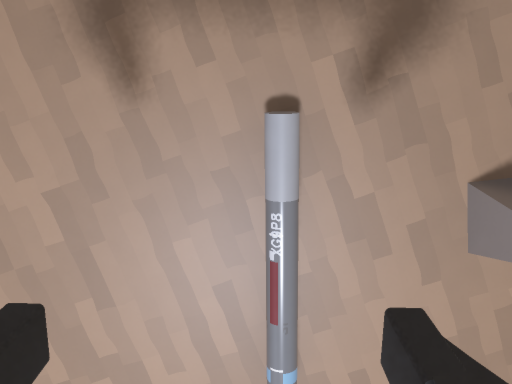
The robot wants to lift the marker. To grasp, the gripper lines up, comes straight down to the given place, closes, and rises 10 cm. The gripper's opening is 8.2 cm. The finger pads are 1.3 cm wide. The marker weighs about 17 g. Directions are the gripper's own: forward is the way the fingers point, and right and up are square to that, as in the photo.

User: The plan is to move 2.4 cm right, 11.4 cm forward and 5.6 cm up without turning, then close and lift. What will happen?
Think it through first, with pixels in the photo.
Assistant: Open fingertips: (198, 88) and (380, 90)
Their height above the table: 1.0 cm
Way in: clear.
Between the pads: nothing. They close 0.4 cm to the side of it.
Answer: The fingers miss it, and close on air.

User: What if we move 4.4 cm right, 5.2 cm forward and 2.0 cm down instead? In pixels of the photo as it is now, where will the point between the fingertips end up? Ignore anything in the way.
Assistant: (349, 311)

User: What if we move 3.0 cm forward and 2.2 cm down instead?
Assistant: (223, 346)

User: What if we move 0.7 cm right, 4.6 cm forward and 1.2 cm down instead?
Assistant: (246, 296)

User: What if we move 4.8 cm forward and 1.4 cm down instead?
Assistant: (227, 300)

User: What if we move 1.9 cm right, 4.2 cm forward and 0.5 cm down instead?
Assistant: (284, 283)

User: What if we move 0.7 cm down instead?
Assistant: (215, 358)
